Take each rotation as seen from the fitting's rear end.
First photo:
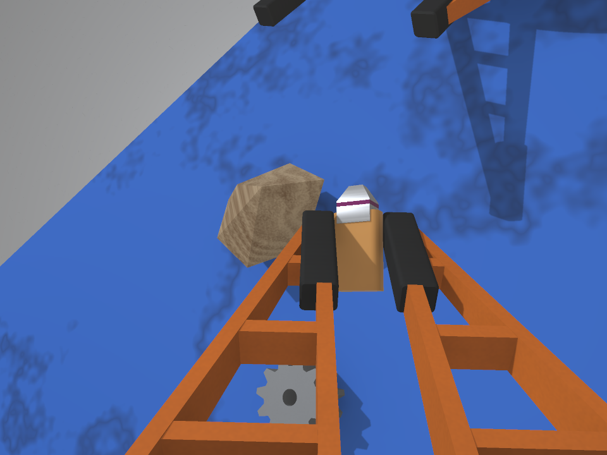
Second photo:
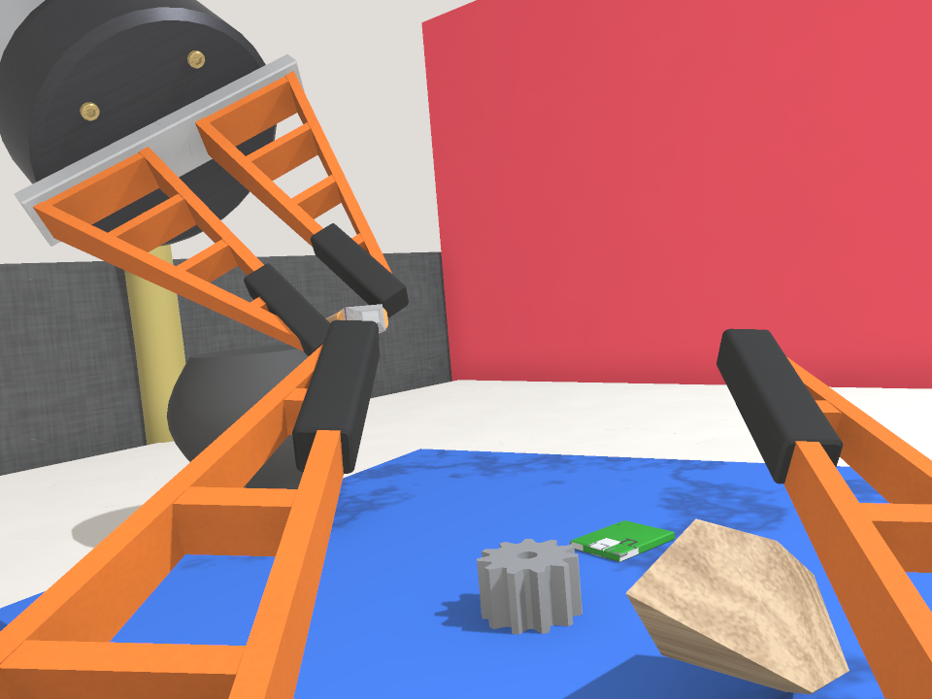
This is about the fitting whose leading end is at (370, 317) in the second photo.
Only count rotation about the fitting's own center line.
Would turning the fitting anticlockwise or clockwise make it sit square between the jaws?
clockwise
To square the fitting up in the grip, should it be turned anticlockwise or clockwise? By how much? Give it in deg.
clockwise, 28°
